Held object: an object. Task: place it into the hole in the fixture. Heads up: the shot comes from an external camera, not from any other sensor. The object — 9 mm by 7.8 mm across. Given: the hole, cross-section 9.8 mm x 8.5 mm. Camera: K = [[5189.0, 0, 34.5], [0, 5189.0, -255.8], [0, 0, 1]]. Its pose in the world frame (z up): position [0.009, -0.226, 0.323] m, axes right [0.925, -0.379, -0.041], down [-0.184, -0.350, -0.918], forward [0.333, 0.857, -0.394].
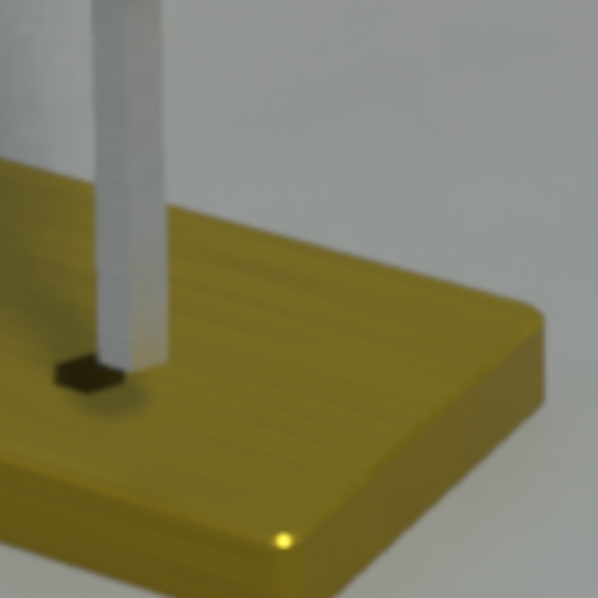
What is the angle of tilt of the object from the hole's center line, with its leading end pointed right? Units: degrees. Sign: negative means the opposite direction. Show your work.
Leading end at (133, 355)
30 mm back along its center line: (129, 124)
If it were straight, that would be at (124, 124)
The difference has a component of 4.5 px right
At about 8.87 px/mm, that's 4.5 / 8.87 = 0.5 mm
Its back end leans asin(0.5 / 30) = 1° that way, so its leading end points left
Answer: -1

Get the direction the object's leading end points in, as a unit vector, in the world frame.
[-0.01, 0.01, -1.00]

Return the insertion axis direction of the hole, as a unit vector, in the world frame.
[0.00, 0.00, -1.00]

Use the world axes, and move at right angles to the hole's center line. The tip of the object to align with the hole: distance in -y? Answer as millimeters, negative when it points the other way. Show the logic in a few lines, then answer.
Move right ≈ -5.3 mm, along [0.93, -0.37, 0.00]
Move away from the camera ≈ 14.4 mm, along [0.37, 0.93, 0.00]
y: -5.3 × -0.37 + 14.4 × 0.93 = 15.4 mm
Answer: -15.4

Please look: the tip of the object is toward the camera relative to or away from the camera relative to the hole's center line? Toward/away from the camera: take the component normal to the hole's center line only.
toward

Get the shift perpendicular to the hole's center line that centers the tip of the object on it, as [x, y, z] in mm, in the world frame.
[0.5, 15.3, 0.0]

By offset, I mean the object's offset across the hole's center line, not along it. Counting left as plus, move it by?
5.3 mm

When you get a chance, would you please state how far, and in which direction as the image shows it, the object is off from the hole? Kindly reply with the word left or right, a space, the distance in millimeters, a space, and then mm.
right 5.3 mm

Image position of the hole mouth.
(89, 373)

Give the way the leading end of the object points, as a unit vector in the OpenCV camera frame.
[0.02, 0.92, 0.40]

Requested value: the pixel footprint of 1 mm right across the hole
8.4

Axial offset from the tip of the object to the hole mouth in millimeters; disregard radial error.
10.5 mm

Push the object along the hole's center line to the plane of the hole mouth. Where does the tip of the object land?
(136, 434)

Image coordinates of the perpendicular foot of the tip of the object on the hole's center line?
(86, 296)

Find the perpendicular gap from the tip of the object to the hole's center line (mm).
15.3 mm

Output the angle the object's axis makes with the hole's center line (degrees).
1°
